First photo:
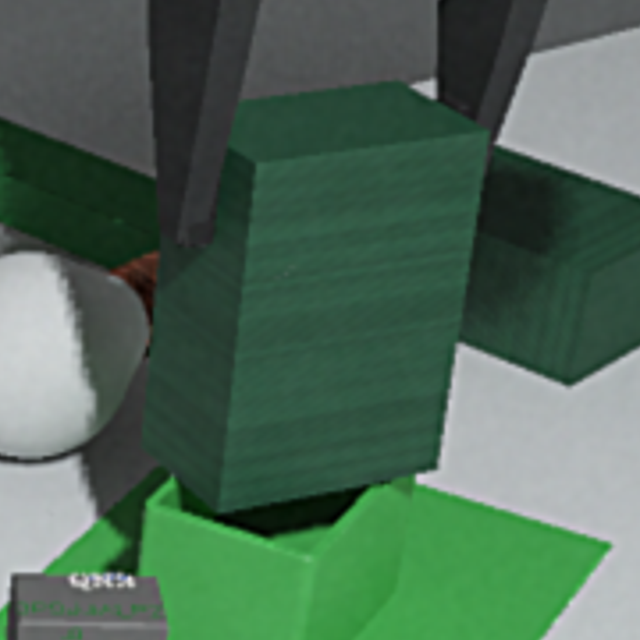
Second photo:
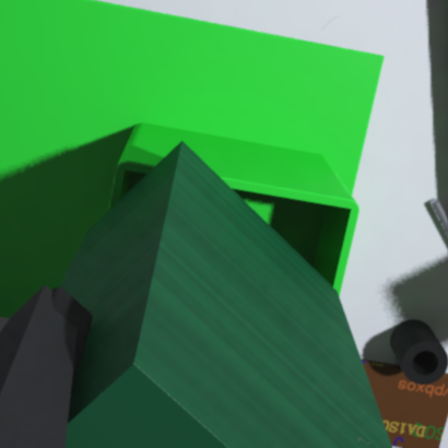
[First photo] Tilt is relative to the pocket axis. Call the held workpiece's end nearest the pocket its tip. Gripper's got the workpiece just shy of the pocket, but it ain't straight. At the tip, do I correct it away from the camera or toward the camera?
Away

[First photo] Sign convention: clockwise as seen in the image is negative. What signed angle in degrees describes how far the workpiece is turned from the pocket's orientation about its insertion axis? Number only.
-35

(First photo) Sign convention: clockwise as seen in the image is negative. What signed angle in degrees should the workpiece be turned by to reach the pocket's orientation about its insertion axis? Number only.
35

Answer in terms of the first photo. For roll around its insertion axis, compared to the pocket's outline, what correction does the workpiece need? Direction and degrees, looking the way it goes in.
Counterclockwise 35°

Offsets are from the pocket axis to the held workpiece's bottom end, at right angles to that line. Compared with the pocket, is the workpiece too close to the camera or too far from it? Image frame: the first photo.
Too far
